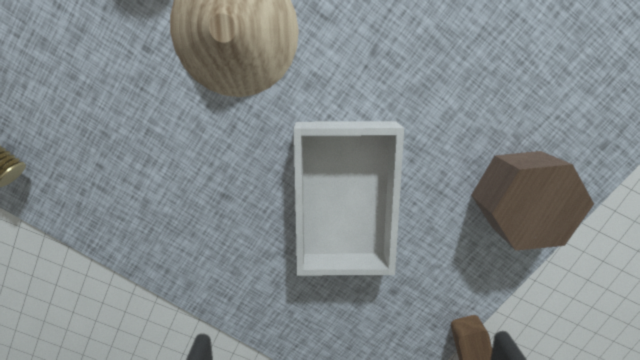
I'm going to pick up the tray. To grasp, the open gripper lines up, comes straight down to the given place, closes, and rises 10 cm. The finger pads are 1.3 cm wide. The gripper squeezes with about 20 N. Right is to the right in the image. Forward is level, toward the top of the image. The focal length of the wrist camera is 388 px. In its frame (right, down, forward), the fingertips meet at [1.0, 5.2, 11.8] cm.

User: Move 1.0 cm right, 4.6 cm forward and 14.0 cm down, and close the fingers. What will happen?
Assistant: It's held firmly, and lifts cleanly.

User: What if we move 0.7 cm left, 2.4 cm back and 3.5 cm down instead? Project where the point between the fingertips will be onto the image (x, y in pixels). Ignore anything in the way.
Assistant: [327, 335]

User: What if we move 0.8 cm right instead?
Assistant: [379, 349]

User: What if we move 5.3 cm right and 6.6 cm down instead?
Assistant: [453, 247]

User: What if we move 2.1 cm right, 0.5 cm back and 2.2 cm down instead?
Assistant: [403, 315]

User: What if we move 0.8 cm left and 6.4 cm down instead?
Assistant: [322, 250]

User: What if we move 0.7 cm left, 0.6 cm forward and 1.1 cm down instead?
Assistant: [329, 309]
